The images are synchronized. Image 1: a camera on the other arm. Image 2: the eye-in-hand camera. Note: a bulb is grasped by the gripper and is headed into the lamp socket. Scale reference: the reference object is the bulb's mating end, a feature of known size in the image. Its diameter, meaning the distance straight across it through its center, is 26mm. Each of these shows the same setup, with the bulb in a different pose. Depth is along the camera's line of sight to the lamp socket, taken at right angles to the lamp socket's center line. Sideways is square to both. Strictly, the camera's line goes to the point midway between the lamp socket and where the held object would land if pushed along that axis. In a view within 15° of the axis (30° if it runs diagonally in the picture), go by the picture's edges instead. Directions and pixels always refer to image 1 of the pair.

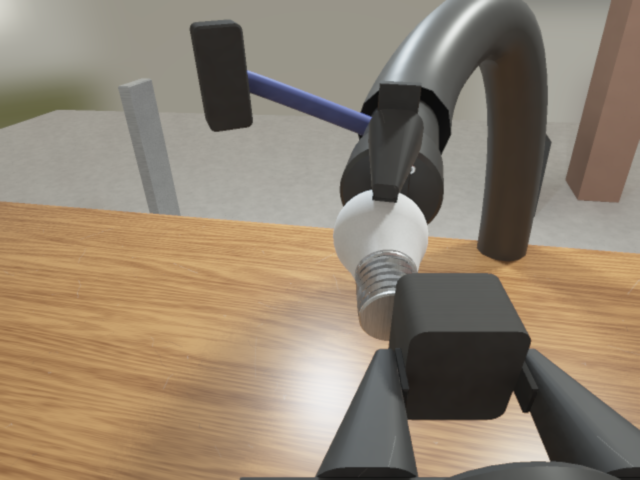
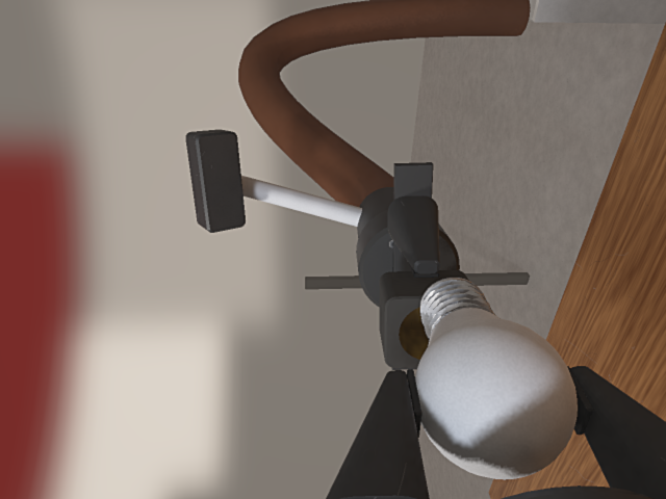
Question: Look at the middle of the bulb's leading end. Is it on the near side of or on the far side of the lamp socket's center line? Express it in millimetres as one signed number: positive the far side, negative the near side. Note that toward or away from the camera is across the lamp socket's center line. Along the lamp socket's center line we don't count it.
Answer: 2
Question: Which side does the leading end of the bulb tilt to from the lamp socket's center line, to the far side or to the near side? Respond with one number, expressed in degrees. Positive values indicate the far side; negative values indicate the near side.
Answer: 1
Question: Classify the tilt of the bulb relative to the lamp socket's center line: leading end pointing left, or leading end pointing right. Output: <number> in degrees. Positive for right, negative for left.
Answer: -2
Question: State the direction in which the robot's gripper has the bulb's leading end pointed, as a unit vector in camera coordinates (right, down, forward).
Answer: [-0.03, 0.57, -0.82]

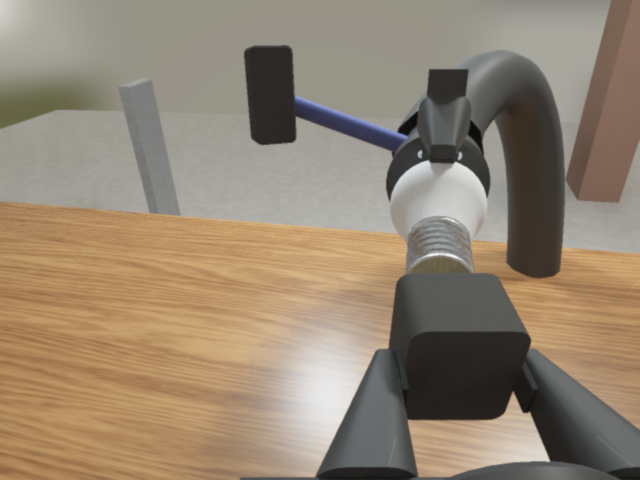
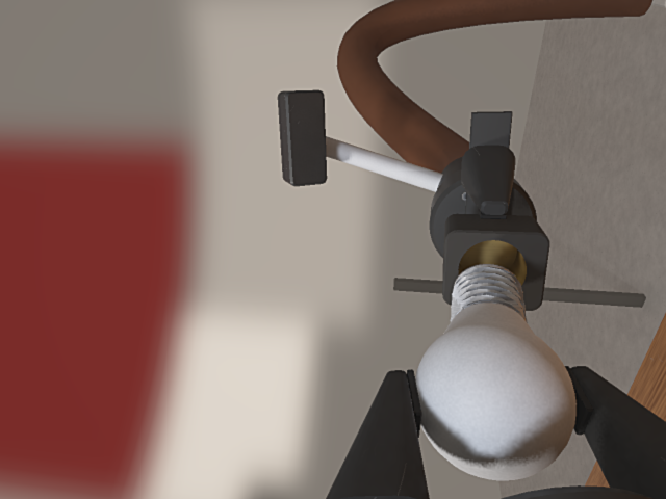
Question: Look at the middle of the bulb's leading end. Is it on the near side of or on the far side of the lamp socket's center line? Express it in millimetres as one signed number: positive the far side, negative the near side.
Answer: -2
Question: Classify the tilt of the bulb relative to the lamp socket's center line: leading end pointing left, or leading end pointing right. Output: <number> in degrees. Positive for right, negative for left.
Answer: -11
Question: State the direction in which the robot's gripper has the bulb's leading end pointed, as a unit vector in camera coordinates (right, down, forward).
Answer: [-0.19, 0.58, -0.79]

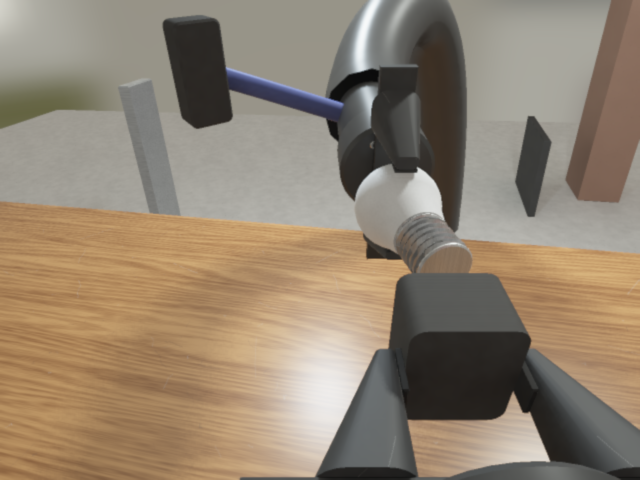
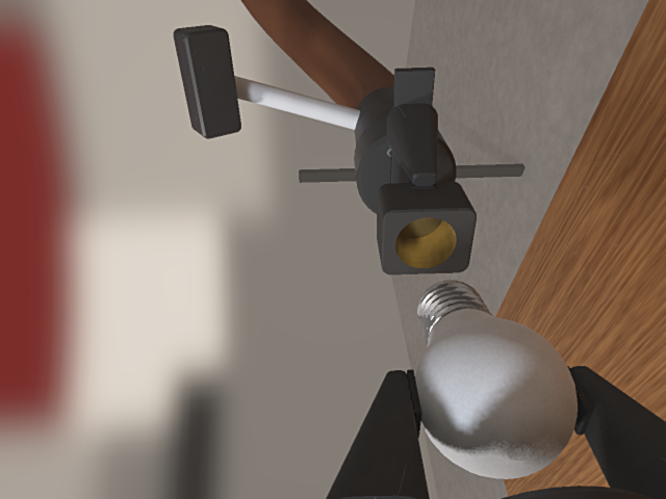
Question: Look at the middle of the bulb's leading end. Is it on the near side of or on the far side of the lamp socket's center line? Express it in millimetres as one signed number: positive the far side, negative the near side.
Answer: 8
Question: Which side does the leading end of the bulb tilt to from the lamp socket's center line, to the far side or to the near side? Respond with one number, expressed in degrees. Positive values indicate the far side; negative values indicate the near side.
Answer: 6
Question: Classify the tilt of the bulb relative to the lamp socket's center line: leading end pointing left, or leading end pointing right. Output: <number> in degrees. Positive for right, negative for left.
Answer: 12
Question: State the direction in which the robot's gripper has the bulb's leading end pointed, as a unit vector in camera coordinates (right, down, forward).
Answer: [0.23, 0.55, -0.80]

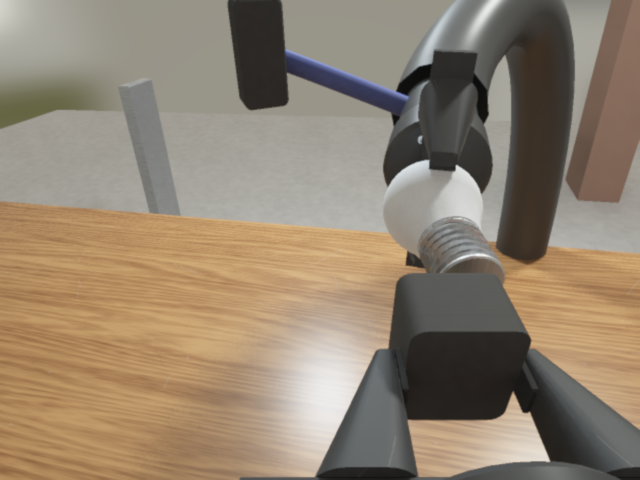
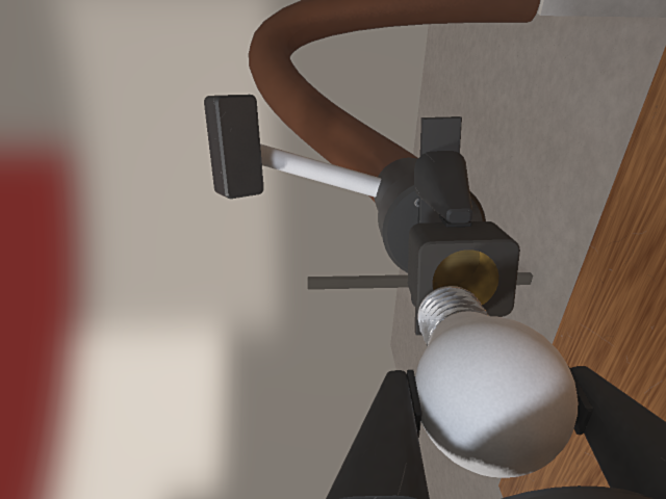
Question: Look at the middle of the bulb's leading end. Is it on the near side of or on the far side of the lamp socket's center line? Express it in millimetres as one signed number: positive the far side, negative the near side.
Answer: -2
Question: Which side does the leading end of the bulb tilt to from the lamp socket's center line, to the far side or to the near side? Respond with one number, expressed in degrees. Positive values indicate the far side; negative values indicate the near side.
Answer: 1
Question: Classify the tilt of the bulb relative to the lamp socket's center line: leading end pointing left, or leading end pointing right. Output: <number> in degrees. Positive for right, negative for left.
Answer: 3
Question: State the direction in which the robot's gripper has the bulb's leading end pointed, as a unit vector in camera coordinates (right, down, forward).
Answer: [0.05, 0.56, -0.83]
